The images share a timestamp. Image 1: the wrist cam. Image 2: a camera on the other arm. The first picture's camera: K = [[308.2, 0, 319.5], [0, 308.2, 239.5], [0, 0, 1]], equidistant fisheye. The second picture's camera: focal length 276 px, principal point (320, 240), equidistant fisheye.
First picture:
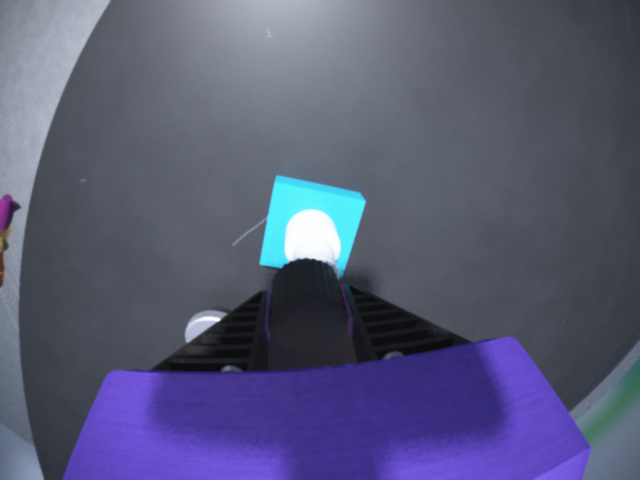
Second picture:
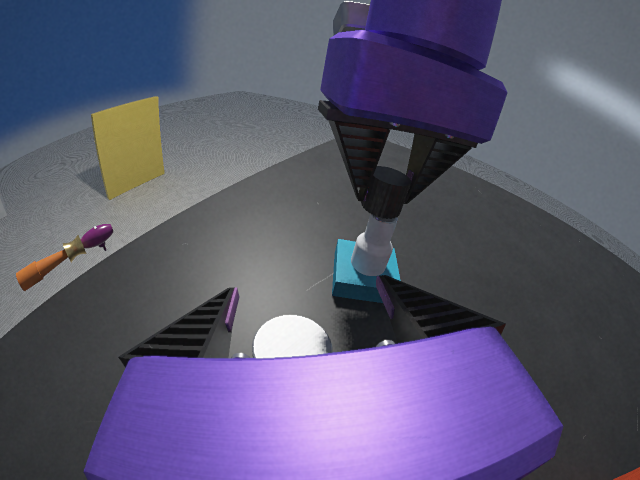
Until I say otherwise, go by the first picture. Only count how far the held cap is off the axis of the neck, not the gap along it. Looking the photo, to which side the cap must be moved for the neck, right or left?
Right
